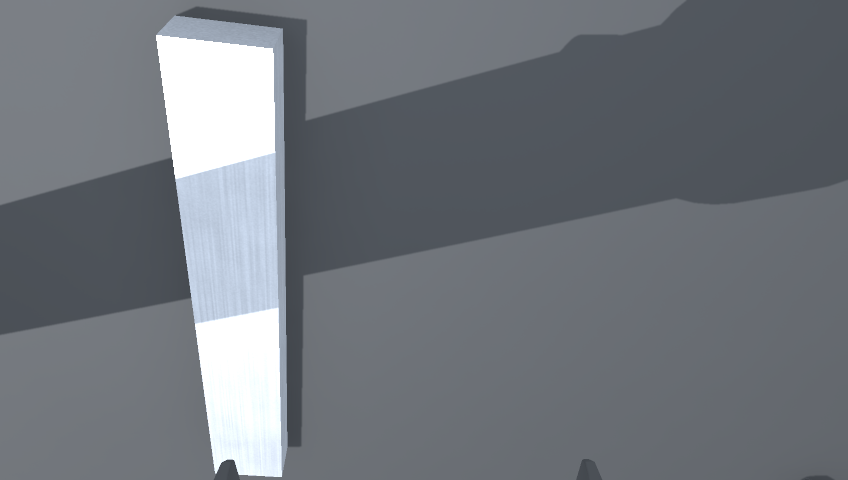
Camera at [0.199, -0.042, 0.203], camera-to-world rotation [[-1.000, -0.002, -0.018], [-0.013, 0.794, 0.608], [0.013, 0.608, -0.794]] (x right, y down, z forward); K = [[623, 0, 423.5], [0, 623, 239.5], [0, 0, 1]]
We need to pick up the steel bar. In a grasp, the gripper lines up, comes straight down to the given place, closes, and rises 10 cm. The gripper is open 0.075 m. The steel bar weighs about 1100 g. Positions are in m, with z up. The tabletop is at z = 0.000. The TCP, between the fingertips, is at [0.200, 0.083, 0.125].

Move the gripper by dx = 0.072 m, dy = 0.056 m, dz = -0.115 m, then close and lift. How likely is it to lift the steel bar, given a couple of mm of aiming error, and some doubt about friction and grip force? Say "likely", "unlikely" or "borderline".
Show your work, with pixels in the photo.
Open fingertips: [148, 301] and [328, 301]
Their height above the table: 0.010 m
Way in: clear.
The fingers overlap it by 0.008 m from their tips.
Width at the pads: 0.035 m
Once gripped, the pads press on it about 5° from head-on.
Weight: about 1100 g
Center of mass: [241, 302], 0.002 m horizontally from the middle of where it's gripped
The pads can hold that.
Answer: likely
